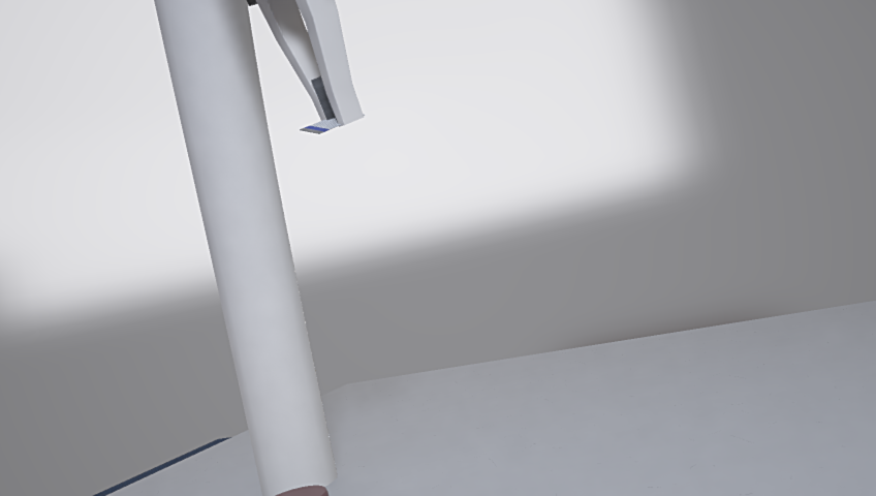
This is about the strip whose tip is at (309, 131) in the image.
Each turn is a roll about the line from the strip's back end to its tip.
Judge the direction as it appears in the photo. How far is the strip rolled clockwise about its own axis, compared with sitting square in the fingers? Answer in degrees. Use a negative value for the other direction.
19
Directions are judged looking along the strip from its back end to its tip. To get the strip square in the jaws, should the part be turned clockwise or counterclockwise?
clockwise
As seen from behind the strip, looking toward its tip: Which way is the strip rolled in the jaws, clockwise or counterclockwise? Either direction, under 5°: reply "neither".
counterclockwise
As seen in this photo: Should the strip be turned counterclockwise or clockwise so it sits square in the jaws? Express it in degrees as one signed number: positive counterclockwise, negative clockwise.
19
